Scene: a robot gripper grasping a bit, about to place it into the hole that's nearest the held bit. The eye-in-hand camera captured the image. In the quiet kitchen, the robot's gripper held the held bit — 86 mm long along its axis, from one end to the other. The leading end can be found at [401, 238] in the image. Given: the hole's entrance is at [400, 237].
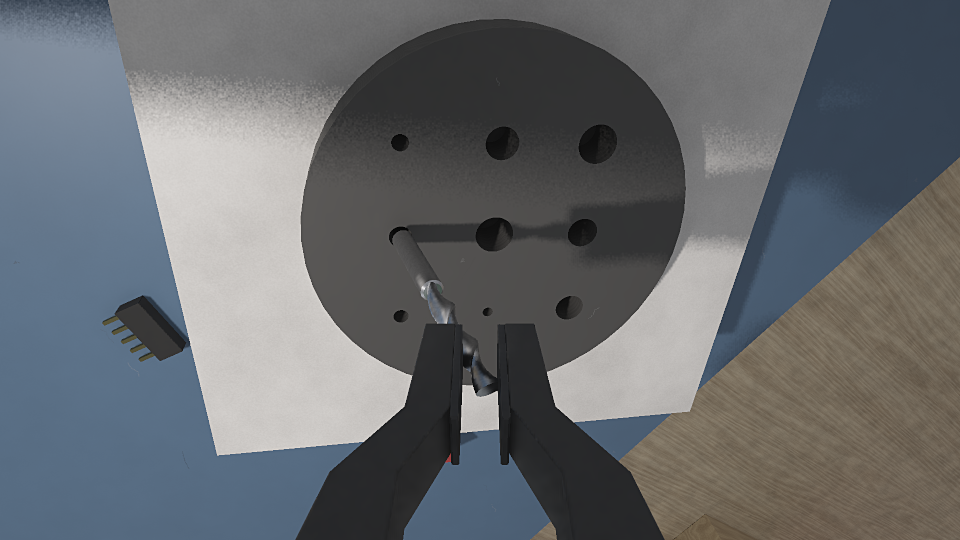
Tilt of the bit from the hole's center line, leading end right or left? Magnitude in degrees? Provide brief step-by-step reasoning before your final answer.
Leading end at [401, 238]
50 mm back along its center line: [443, 310]
If it were straight, that would be at [412, 315]
The difference has a component of 31.4 px right
At about 3.39 px/mm, that's 31.4 / 3.39 = 9.3 mm
Its rear end leans asin(9.3 / 50) = 11° that way, so its leading end points left
=> Left, 11 degrees
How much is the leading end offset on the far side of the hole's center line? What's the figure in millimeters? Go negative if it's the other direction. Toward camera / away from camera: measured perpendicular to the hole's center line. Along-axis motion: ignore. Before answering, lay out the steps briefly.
Leading end at [401, 238], hole at [400, 237]
Gap along the axis ≈ 4.1 mm
Pushed straight in, it lands at [401, 233]
Its miss has a component of 3.1 px toward the camera
Scale that way ≈ 2.37 px/mm
Offset = 3.1 / 2.37 = 1.3 mm
=> -1.3
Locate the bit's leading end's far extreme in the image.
[402, 245]
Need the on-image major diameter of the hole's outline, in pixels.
23 px
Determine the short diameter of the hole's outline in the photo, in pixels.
21 px
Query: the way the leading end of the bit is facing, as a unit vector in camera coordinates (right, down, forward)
[-0.36, -0.47, 0.80]
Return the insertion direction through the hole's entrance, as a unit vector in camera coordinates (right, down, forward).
[-0.18, -0.50, 0.85]
